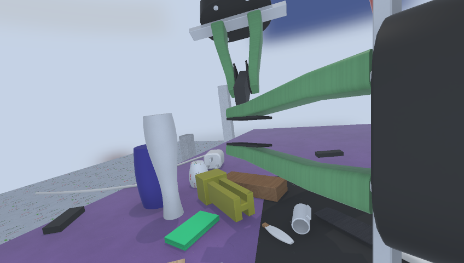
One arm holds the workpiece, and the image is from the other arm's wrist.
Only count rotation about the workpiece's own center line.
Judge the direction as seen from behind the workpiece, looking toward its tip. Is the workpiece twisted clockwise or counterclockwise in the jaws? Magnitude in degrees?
5 degrees counterclockwise
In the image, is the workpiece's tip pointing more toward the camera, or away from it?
toward
